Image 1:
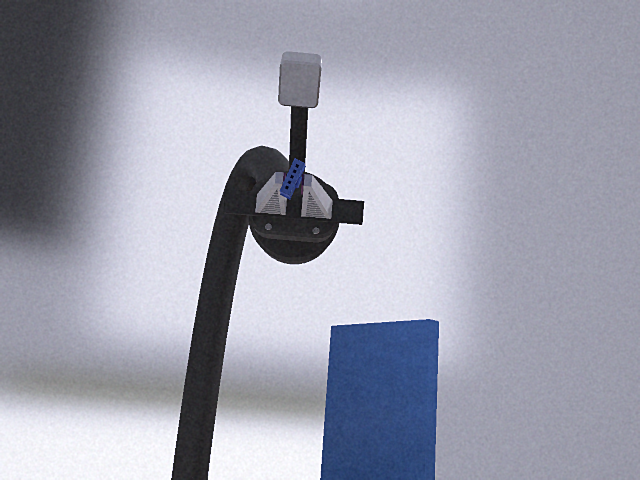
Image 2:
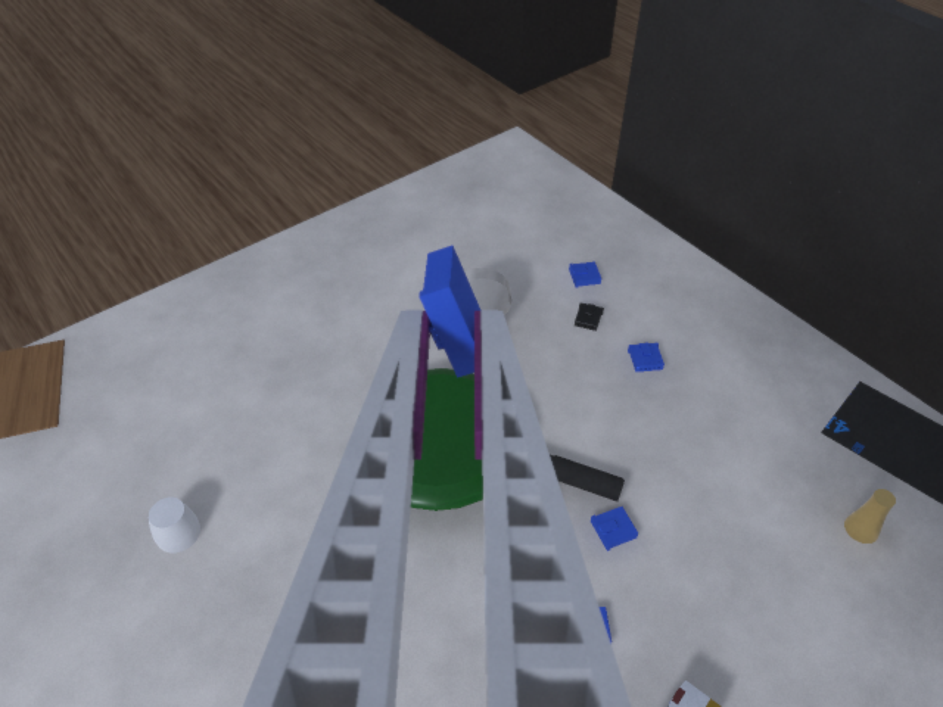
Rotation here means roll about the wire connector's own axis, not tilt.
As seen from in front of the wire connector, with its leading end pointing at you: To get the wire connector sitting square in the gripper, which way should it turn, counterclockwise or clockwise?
counterclockwise
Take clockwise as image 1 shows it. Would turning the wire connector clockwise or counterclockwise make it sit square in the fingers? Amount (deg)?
21° counterclockwise
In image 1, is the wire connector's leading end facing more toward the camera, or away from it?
toward
